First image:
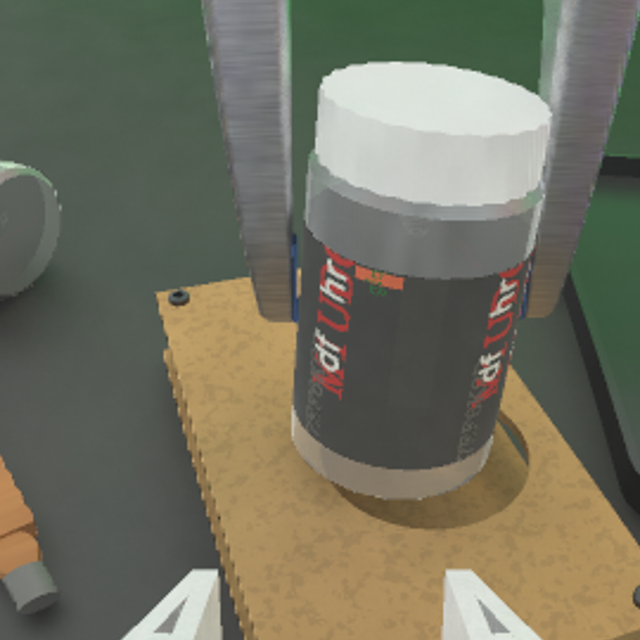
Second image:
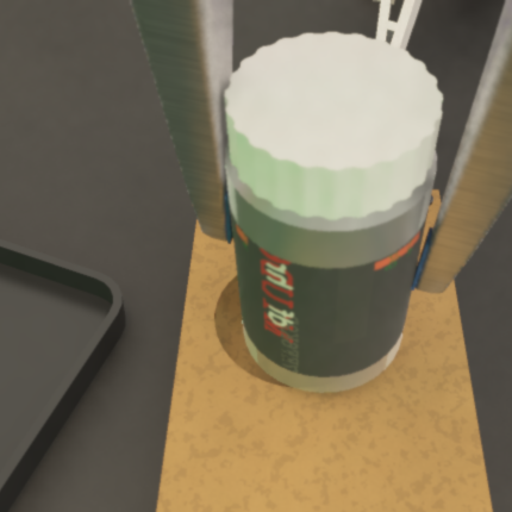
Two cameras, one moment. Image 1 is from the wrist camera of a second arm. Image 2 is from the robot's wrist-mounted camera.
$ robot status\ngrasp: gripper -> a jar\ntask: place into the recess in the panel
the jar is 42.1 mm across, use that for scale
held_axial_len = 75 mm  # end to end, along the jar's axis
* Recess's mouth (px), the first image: (426,451)
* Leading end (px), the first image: (390,438)
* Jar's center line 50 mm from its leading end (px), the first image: (419,224)
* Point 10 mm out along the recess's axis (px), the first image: (429,415)
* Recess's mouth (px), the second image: (296,318)
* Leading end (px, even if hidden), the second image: (322,327)
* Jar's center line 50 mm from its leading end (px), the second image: (329,192)
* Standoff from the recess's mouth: 0.0019 m
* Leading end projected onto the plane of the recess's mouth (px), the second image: (321,331)
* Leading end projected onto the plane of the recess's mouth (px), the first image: (389,445)
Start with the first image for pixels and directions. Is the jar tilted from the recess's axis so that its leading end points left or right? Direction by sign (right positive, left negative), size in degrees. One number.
-4
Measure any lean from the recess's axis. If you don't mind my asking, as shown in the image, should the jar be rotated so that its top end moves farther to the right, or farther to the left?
Its top end should move 4° farther to the left.
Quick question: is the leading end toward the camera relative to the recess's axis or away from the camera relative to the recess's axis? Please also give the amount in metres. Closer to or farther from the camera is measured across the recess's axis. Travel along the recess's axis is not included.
Away, 0.0010 m
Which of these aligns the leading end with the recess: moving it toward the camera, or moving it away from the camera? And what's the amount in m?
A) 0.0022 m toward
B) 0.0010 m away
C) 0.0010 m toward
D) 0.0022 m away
C
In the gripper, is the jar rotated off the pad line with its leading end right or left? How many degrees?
Left, 4°
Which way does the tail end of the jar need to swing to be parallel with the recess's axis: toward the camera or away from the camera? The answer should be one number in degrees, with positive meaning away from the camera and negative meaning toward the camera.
-4
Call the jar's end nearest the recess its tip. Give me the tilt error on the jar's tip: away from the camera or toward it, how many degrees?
Toward the camera, 4°
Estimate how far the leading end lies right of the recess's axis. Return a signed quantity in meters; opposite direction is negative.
-0.0079
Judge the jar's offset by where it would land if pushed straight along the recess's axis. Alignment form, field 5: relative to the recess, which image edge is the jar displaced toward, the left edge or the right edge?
Left edge
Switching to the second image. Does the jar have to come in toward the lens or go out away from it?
out
